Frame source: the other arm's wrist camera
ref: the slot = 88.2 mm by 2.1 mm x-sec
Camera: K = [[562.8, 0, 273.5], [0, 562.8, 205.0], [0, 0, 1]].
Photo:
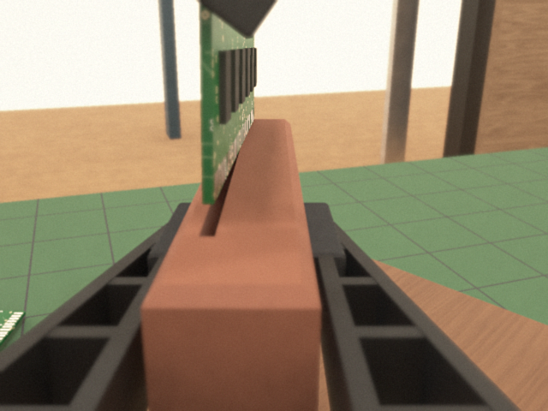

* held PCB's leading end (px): (237, 147)
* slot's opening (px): (232, 159)
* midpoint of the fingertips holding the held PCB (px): (257, 8)
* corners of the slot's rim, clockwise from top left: (239, 124), (247, 124), (216, 232), (200, 232)
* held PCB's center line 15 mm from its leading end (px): (237, 74)
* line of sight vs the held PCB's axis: 80°
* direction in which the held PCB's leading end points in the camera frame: [-0.02, 0.96, 0.28]
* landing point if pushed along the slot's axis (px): (237, 153)
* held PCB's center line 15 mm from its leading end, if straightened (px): (235, 74)

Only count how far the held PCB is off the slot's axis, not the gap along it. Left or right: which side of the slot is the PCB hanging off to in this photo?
right

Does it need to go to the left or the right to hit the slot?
left

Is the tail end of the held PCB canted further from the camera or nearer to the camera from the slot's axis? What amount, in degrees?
1° further

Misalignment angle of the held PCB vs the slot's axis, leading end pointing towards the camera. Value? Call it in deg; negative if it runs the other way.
1

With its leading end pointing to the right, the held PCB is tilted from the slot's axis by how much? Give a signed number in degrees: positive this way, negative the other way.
-1

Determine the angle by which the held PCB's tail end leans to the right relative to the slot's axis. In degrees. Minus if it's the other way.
1

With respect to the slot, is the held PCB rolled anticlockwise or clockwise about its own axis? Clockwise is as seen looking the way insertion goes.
clockwise

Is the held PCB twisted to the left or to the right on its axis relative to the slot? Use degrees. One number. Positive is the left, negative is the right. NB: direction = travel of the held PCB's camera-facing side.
2

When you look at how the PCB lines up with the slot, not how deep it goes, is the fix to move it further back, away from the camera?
No

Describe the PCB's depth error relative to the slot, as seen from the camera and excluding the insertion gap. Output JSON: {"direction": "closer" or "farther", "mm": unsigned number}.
{"direction": "farther", "mm": 5.6}
